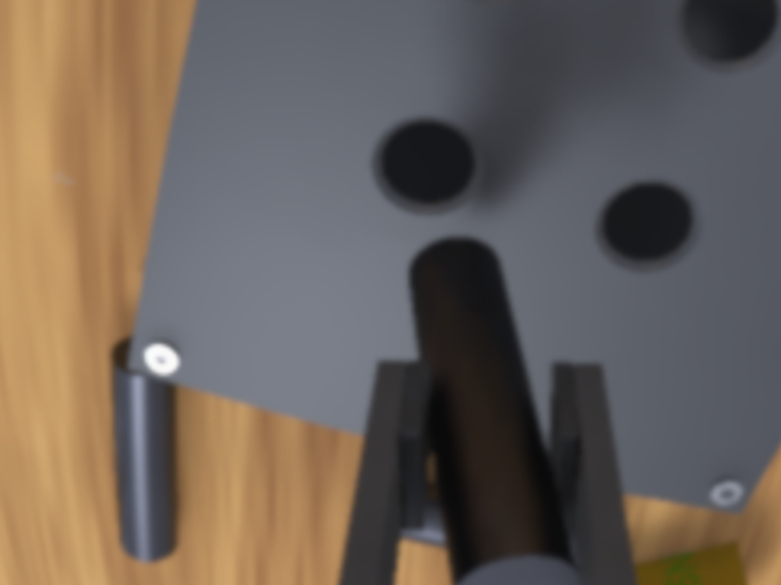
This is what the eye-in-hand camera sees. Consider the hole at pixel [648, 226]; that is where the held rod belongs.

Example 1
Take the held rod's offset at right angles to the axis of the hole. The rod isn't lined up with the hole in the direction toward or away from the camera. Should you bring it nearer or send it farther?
Farther
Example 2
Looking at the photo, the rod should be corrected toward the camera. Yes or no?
No
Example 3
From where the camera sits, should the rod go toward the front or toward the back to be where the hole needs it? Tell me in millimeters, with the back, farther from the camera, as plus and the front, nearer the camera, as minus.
+3.2 mm
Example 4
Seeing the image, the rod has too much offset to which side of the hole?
The left
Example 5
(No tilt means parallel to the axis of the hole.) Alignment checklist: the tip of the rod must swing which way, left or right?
right
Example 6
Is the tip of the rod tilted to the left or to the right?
The tip is tilted to the left.
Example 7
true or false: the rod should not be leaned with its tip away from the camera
false
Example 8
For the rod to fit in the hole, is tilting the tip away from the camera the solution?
Yes
